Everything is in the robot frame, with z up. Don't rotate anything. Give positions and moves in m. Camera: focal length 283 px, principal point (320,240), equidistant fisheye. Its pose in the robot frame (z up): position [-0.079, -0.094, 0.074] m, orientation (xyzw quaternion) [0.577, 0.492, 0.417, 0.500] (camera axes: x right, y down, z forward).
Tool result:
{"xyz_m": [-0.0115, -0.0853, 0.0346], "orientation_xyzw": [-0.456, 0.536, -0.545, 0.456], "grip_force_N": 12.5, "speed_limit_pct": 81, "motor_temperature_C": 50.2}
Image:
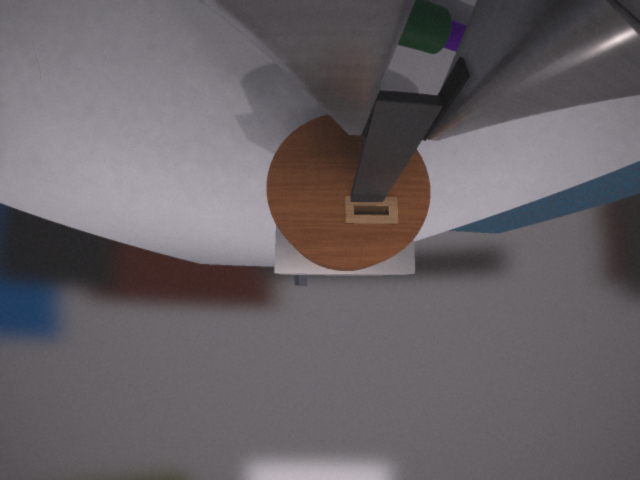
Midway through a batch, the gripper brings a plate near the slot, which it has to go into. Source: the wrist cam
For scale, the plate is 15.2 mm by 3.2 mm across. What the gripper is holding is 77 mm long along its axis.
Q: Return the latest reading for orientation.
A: [-0.456, 0.536, -0.545, 0.456]
